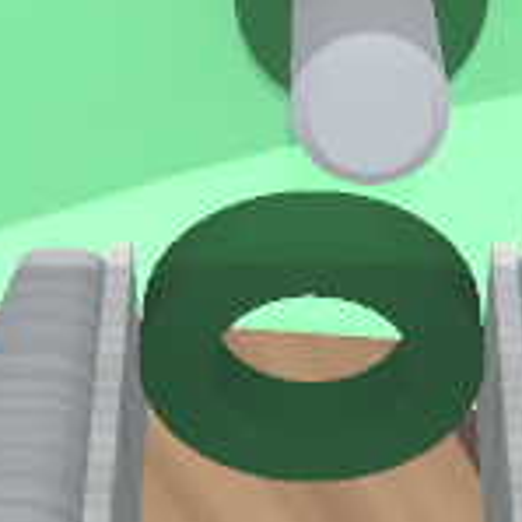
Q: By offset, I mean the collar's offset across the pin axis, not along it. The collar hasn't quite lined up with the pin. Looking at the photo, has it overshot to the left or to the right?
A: It has overshot to the left.
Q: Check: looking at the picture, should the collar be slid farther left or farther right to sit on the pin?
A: Farther right
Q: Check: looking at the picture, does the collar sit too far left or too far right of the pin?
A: Too far left
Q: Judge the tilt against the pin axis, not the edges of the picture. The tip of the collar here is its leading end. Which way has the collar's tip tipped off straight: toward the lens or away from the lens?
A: Toward the lens, by 20°.
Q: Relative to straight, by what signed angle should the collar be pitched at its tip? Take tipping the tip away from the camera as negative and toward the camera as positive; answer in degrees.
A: -20°
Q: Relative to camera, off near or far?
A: Far
